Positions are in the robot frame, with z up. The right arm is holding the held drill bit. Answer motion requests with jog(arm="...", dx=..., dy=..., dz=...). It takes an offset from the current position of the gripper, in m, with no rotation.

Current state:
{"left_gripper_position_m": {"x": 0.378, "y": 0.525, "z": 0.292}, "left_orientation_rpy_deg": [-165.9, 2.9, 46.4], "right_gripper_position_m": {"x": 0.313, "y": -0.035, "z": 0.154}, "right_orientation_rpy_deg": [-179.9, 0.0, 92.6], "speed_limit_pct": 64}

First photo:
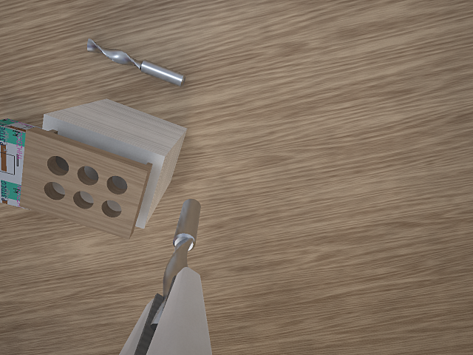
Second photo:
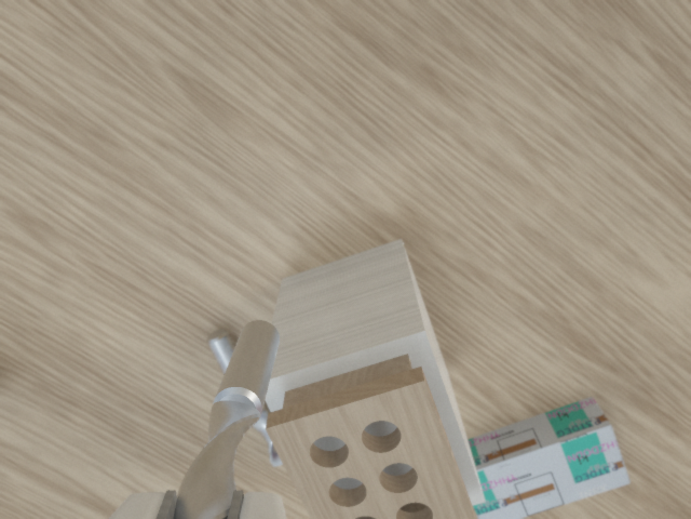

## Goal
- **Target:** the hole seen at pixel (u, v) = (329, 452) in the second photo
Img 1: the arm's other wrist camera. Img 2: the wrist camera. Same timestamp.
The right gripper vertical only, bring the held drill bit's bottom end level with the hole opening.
jog(arm="right", dx=0.000, dy=0.000, dz=-0.001)
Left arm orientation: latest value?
[-165.9, 2.9, 46.4]
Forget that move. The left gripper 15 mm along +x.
jog(arm="left", dx=0.015, dy=0.000, dz=0.000)
